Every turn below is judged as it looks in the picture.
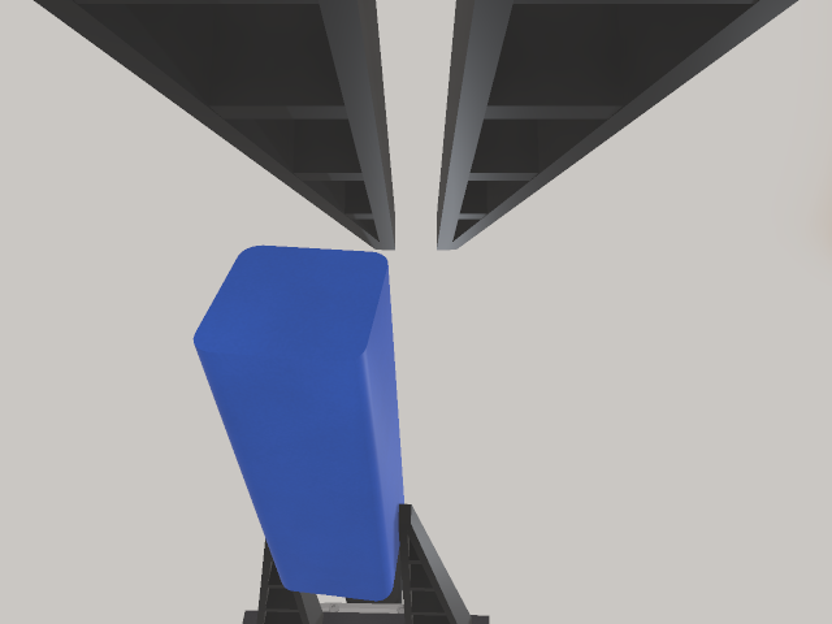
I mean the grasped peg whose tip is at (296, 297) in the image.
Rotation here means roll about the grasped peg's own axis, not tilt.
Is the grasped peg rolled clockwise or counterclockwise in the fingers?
clockwise
